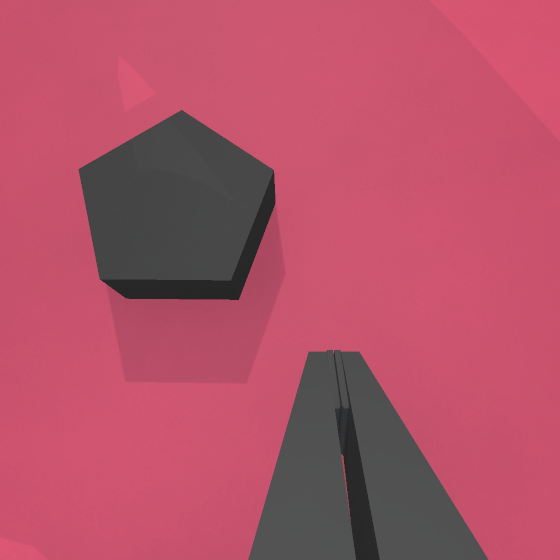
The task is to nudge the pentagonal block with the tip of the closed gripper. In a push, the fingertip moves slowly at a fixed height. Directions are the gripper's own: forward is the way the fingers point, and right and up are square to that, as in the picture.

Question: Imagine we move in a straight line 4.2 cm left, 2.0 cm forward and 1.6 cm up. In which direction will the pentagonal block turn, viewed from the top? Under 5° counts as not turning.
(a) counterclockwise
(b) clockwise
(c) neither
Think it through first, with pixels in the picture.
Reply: The push goes from (331, 373) to (152, 265).
In the picture, it goes mostly left.
The center of mass is at (181, 214).
The push's line passes below the center of mass.
Pushing left, below the center of mass, turns it clockwise.
Answer: b

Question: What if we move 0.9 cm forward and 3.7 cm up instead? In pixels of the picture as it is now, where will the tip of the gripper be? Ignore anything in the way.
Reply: (337, 197)

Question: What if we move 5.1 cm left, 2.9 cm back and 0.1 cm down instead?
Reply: (40, 507)

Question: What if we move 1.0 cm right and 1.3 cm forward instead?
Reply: (367, 333)

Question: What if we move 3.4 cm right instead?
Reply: (486, 372)
